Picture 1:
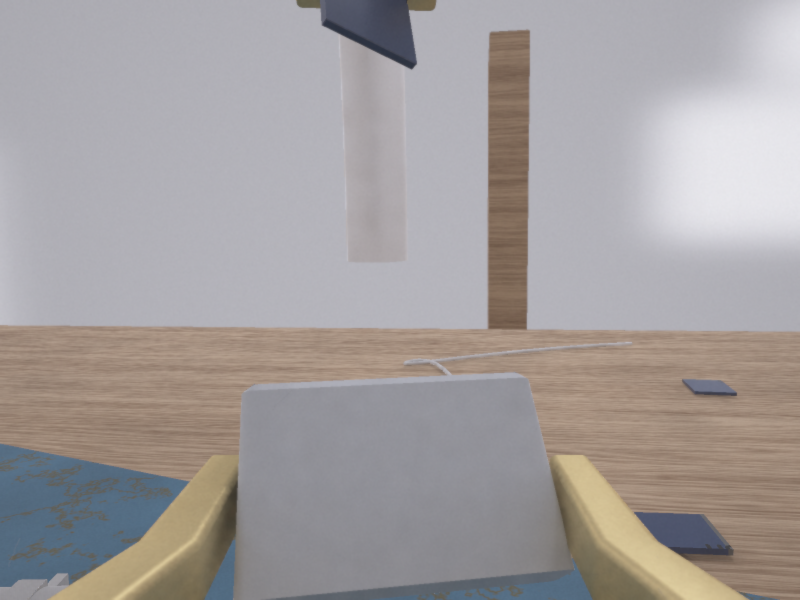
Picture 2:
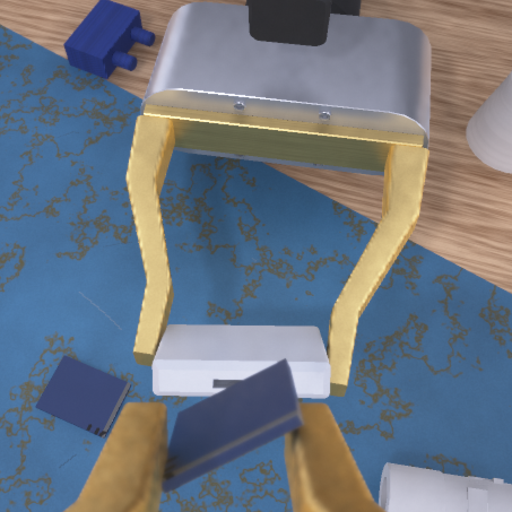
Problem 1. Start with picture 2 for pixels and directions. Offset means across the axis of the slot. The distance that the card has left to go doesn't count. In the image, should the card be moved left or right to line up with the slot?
Right

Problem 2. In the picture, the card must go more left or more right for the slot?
More right

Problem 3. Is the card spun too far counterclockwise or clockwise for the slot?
Counterclockwise

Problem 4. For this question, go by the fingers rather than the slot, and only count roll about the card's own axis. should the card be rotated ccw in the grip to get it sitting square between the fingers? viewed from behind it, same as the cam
no

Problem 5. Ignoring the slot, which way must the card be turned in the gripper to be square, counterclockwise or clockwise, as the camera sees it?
It must be turned clockwise in the gripper.

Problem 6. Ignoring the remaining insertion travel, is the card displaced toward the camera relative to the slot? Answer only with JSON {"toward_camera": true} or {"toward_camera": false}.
{"toward_camera": true}

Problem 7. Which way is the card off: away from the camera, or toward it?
toward

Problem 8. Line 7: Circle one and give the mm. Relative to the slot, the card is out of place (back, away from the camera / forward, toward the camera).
Forward, toward the camera, 28.4 mm

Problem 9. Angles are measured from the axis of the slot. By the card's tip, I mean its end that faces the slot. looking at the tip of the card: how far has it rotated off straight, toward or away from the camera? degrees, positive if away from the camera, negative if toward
+6°
